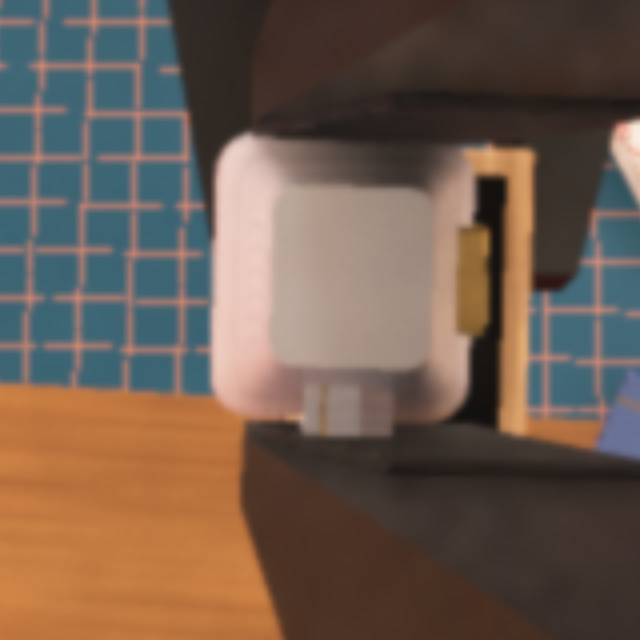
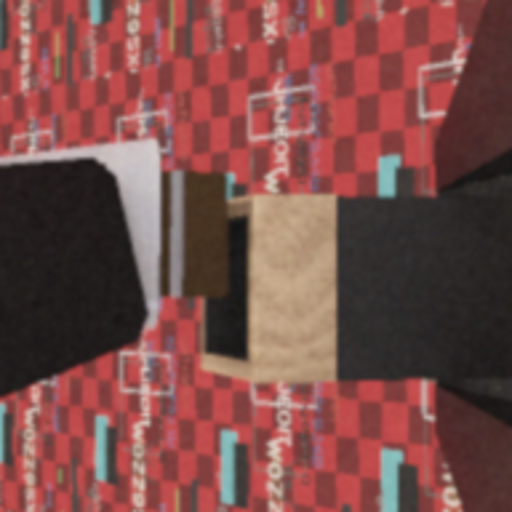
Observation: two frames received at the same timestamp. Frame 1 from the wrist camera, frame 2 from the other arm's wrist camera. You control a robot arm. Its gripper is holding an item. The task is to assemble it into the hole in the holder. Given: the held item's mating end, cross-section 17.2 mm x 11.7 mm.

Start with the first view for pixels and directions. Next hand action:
Shift the item 4.9 mm right and 2.1 mm toward the bottom of the picture. Then slide it straight in.
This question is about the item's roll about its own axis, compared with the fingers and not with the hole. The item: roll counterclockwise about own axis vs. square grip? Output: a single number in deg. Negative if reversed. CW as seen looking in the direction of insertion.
0.0
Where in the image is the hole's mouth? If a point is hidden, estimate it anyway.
(407, 305)
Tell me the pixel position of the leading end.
(339, 277)
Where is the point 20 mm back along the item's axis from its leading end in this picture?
(345, 277)
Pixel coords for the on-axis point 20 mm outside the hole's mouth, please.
(423, 308)
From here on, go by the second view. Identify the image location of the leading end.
(208, 237)
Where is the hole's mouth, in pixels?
(225, 287)
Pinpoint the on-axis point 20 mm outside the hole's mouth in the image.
(23, 288)
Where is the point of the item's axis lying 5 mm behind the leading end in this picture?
(158, 236)
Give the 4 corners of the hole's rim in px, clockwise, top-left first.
(204, 221), (249, 214), (249, 362), (204, 353)
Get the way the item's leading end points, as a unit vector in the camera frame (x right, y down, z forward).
[0.97, 0.01, 0.25]
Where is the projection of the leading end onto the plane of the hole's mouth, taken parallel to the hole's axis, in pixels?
(230, 237)
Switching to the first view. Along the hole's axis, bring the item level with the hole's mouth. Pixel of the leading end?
(339, 277)
